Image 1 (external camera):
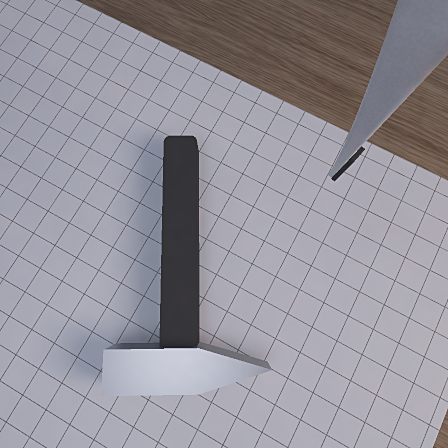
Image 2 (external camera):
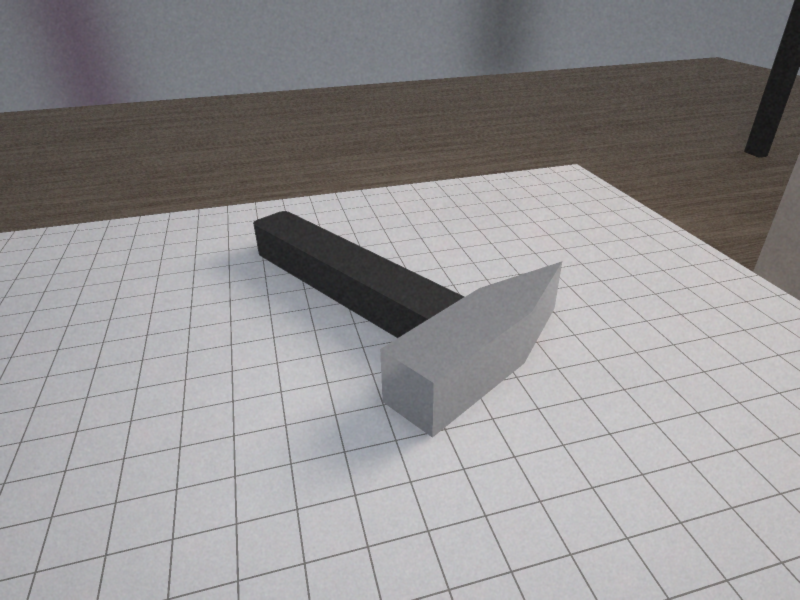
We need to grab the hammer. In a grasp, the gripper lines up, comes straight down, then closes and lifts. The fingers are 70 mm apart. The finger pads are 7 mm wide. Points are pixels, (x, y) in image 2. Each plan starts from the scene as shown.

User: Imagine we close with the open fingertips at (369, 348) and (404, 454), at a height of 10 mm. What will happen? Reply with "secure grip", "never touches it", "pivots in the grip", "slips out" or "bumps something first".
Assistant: slips out

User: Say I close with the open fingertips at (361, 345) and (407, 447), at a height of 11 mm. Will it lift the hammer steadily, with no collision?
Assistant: No
